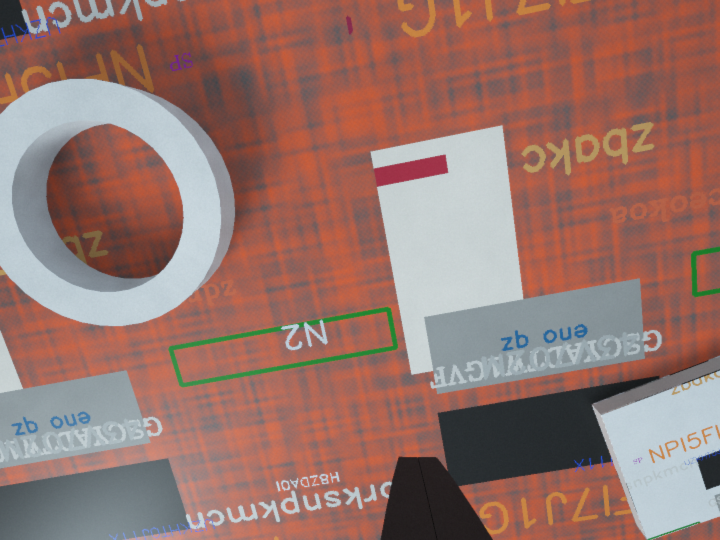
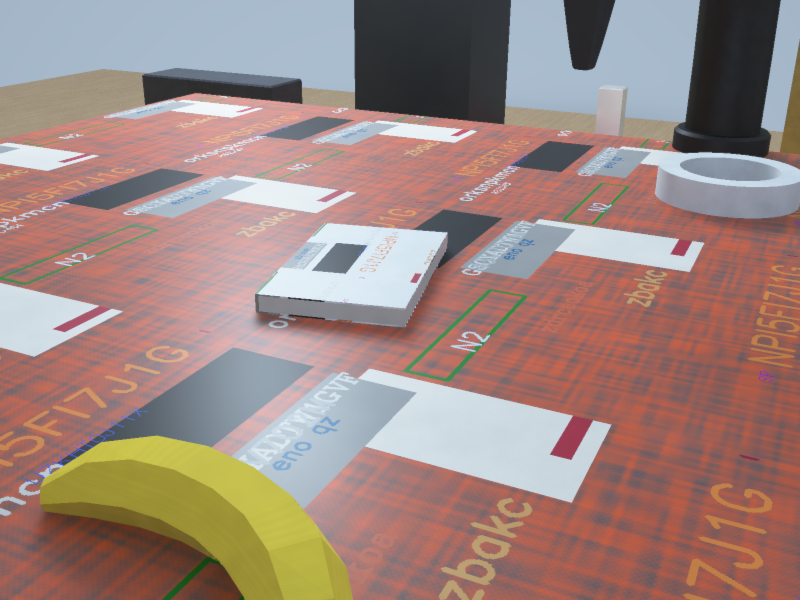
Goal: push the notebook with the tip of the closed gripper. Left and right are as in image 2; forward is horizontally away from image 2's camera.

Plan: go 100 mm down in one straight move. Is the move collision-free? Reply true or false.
true
